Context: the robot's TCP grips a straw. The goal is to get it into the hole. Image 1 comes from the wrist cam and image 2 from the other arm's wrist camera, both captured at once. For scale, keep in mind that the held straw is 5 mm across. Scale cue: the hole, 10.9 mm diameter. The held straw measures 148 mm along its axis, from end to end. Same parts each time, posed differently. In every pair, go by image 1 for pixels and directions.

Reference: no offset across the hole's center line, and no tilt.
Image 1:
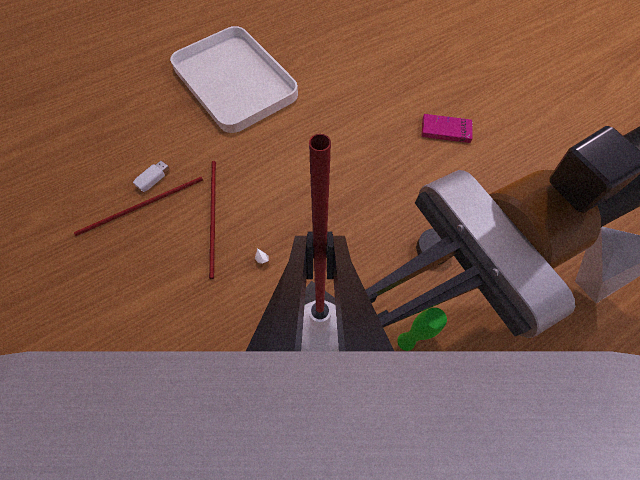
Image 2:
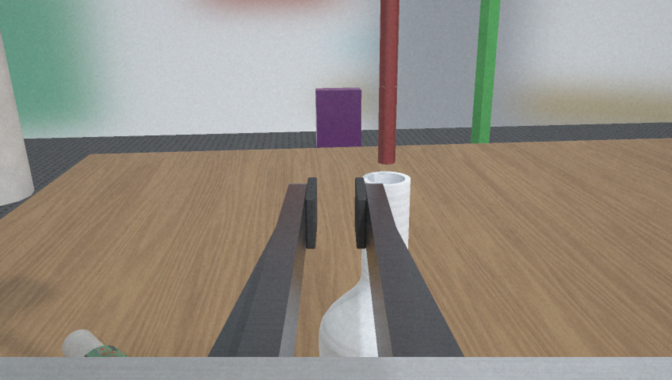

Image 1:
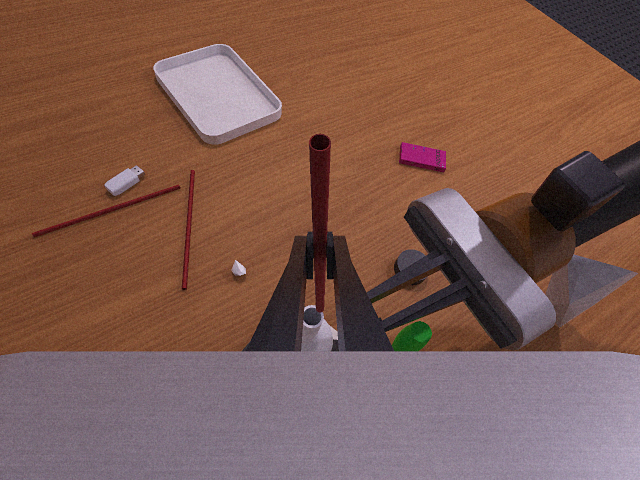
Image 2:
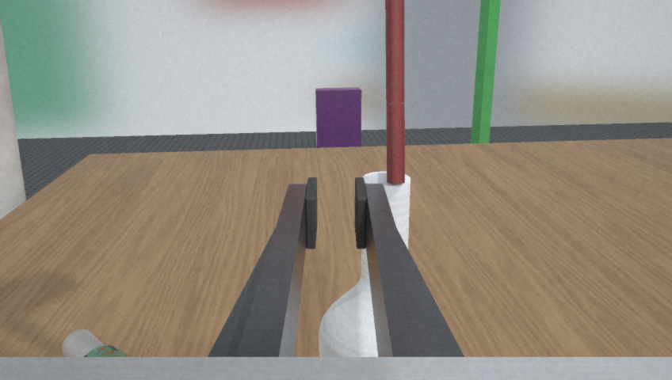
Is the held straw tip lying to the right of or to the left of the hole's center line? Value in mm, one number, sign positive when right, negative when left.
2.9

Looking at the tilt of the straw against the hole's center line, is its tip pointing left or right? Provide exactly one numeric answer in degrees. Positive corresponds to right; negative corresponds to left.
5
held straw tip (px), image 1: x=319, y=308
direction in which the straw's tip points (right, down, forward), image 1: [0.00, 0.42, 0.91]

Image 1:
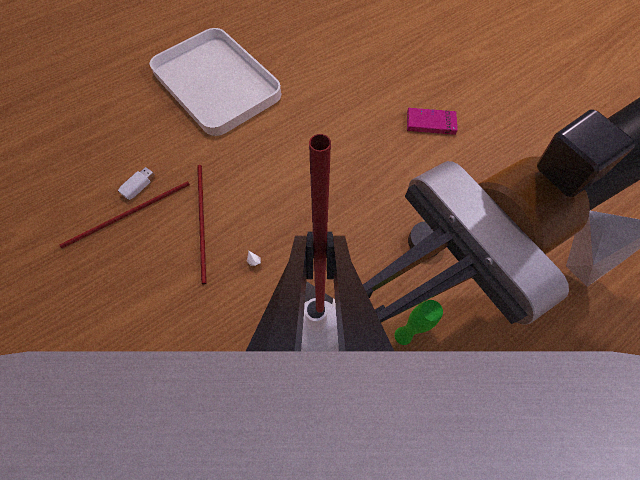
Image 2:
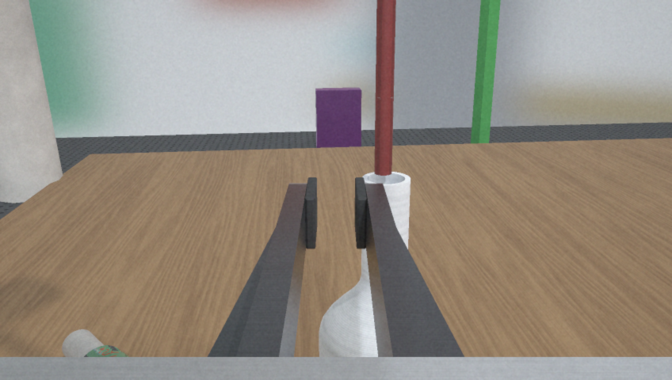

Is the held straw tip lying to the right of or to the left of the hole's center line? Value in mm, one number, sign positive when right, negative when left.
2.4

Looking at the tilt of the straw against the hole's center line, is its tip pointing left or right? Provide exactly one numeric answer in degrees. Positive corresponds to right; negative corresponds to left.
0
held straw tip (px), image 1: x=319, y=308
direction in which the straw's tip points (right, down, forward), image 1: [0.00, 0.42, 0.91]

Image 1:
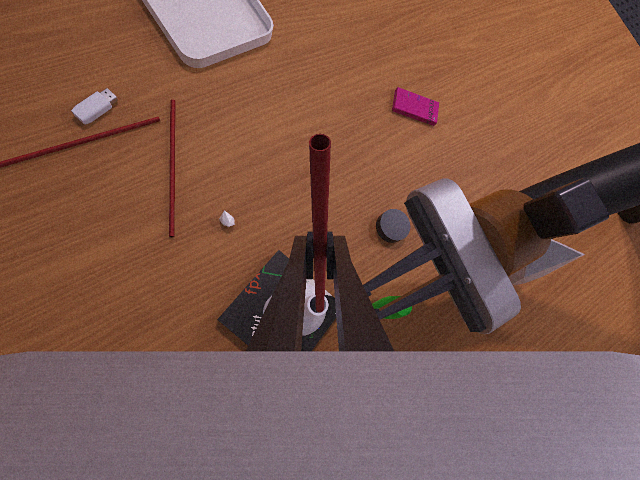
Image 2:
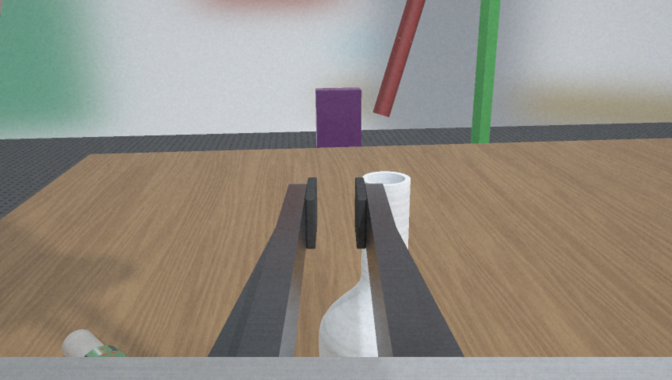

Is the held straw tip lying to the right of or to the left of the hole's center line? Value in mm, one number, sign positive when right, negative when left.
-3.5

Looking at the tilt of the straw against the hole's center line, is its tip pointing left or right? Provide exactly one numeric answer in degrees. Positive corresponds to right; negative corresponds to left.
15
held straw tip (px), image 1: x=319, y=308
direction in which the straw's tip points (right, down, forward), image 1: [0.00, 0.42, 0.91]

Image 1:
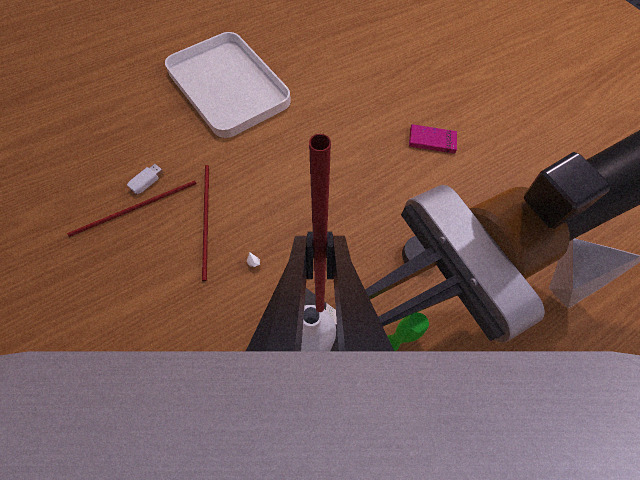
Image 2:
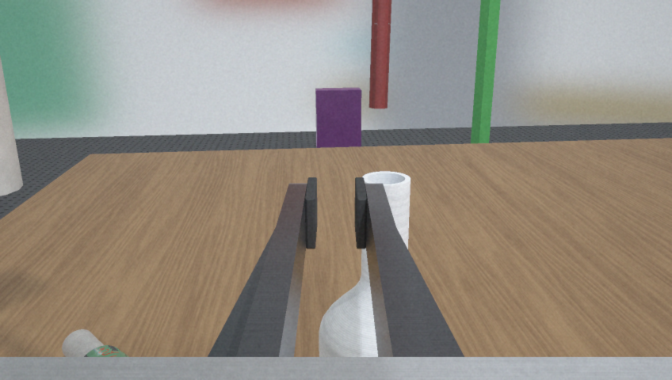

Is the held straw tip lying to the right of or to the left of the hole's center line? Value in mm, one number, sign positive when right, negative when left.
4.9

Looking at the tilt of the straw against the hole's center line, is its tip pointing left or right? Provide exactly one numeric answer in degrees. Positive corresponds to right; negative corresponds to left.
2
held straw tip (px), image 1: x=319, y=308
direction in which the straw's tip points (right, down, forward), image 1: [0.00, 0.42, 0.91]

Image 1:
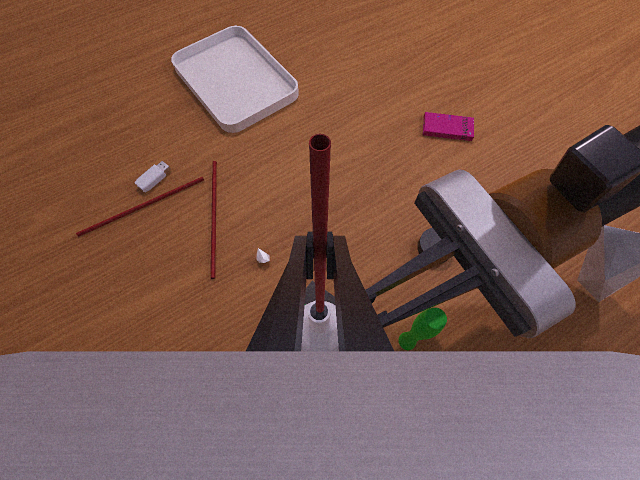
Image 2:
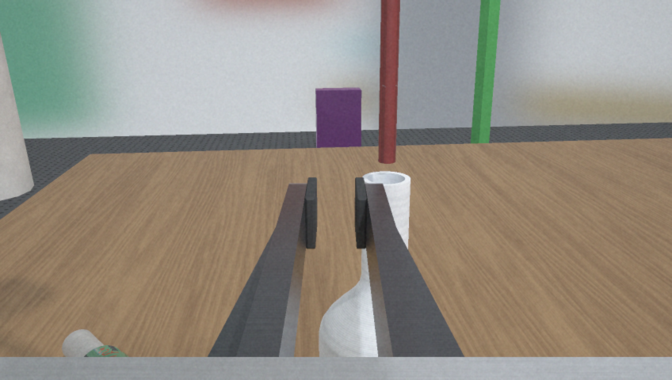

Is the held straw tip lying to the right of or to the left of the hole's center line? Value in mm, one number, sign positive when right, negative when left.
0.6

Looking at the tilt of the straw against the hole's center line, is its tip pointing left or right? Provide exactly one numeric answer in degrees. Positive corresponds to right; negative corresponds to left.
-1
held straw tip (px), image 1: x=319, y=308
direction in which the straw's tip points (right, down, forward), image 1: [0.00, 0.42, 0.91]
